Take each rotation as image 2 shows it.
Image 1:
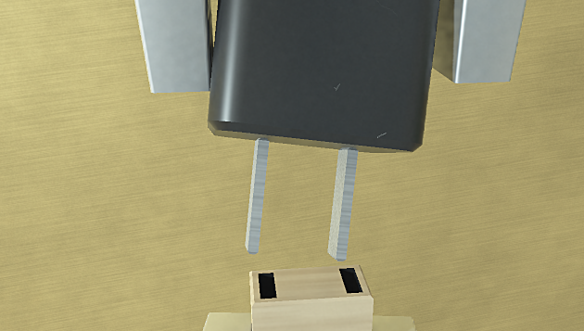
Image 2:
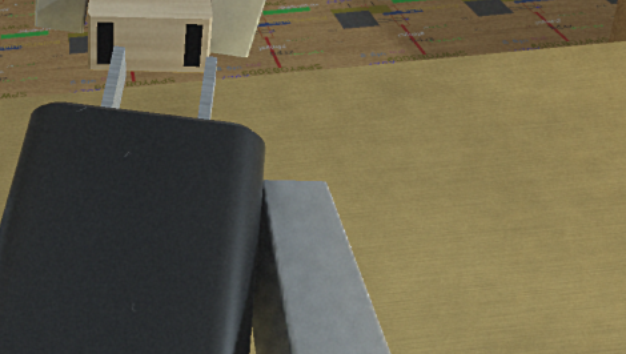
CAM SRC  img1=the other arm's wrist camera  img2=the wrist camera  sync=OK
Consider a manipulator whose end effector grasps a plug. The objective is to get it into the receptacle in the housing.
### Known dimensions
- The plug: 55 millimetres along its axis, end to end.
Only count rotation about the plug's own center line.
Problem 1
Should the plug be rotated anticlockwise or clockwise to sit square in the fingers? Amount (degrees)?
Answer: Clockwise, 2.5 degrees
